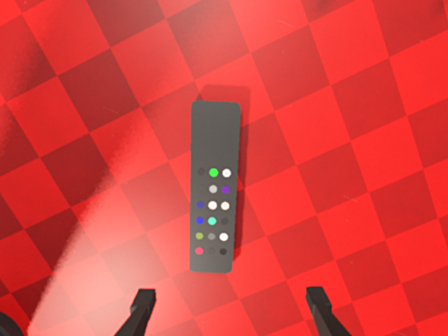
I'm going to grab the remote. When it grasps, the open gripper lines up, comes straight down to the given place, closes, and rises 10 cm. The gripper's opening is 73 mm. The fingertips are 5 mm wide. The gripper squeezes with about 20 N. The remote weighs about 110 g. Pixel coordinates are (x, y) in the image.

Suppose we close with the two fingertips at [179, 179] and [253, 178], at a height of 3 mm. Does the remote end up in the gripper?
Yes.
